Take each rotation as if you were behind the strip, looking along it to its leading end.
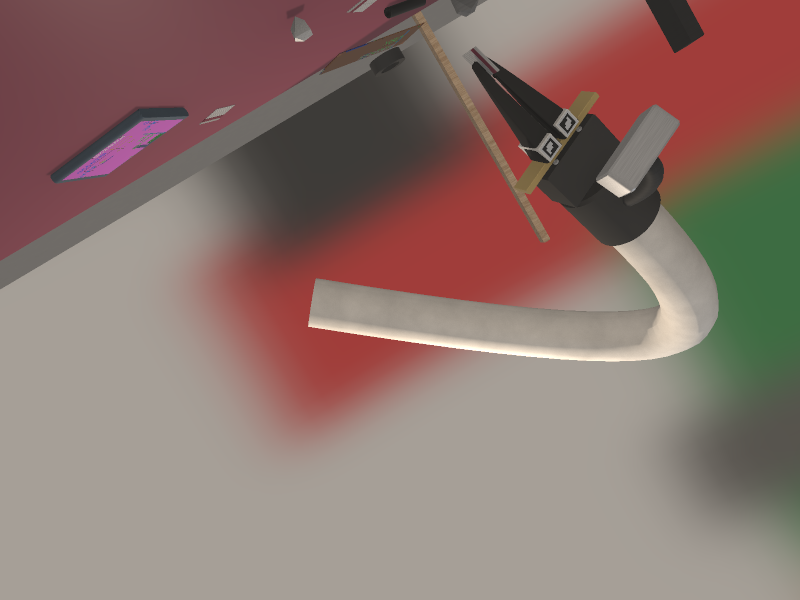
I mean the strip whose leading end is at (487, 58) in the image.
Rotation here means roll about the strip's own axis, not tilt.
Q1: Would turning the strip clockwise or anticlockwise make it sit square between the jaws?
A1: clockwise
